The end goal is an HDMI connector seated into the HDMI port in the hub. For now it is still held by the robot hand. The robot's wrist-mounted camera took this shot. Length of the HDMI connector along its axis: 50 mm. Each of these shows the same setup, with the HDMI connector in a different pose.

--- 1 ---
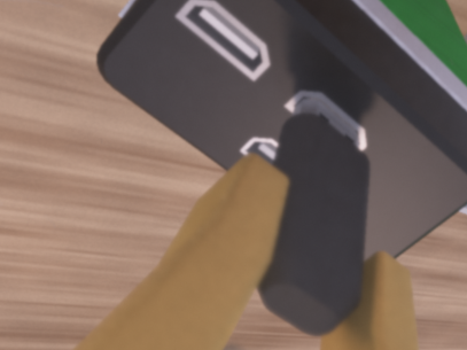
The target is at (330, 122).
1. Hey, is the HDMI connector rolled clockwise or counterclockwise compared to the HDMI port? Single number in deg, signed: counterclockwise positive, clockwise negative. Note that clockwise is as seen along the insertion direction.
0

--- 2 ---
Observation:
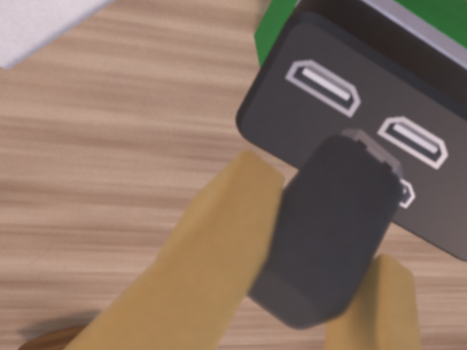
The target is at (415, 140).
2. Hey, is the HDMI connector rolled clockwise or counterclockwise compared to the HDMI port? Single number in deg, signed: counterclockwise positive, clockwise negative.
-6
